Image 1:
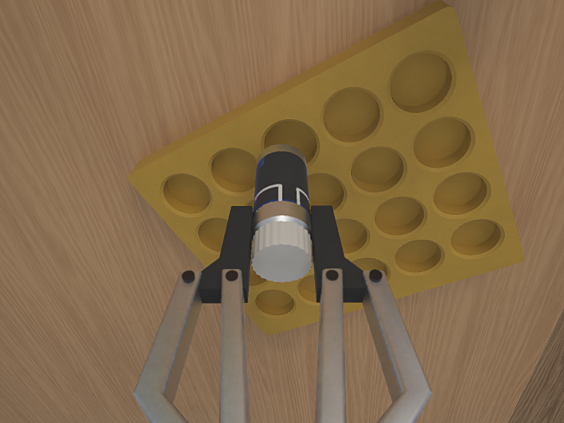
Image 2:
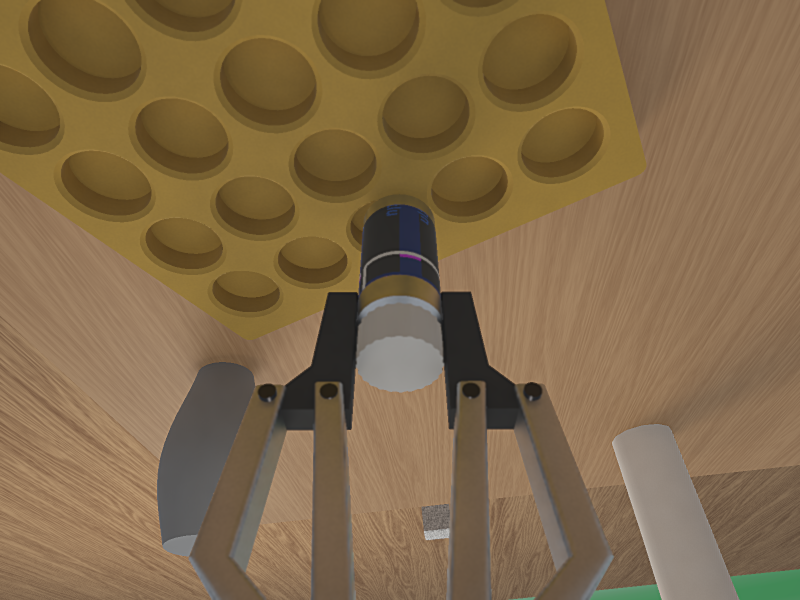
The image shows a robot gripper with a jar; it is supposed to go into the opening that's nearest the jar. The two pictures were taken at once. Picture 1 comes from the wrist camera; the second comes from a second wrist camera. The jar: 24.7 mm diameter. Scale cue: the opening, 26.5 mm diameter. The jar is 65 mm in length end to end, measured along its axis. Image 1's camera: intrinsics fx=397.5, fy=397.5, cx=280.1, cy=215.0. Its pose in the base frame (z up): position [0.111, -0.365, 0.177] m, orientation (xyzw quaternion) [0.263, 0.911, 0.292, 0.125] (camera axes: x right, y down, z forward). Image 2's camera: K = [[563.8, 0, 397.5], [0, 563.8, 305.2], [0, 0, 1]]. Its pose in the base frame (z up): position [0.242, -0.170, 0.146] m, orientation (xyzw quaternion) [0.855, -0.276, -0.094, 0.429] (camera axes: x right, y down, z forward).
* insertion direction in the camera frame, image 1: [0.07, -0.60, 0.80]
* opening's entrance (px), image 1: (290, 147)
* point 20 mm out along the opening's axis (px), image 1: (287, 167)
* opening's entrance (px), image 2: (387, 229)
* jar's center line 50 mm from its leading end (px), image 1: (281, 235)
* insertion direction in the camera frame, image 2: [-0.08, -0.79, 0.61]
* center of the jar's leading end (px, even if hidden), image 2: (399, 221)
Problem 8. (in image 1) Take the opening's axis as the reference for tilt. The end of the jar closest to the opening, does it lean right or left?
It leans left.
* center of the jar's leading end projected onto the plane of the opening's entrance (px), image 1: (281, 159)
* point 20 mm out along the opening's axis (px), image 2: (390, 271)
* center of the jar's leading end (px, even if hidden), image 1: (281, 162)
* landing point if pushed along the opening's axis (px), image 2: (398, 215)
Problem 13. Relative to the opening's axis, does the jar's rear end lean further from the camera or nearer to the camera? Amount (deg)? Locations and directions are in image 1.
further, 7°
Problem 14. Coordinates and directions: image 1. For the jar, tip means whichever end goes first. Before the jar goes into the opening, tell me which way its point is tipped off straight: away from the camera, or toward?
Toward
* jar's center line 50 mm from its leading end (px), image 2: (399, 325)
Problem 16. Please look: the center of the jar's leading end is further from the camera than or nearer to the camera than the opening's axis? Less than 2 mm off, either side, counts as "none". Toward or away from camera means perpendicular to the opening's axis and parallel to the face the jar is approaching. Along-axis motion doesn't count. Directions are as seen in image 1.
further
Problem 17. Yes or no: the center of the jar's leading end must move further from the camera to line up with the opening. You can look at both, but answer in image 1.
no
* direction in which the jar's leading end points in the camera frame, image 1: [0.00, -0.70, 0.71]
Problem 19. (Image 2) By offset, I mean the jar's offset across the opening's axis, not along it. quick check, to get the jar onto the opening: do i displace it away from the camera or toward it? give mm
away from the camera, 6.6 mm
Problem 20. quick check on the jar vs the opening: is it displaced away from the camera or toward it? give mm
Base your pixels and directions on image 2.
toward the camera, 6.6 mm
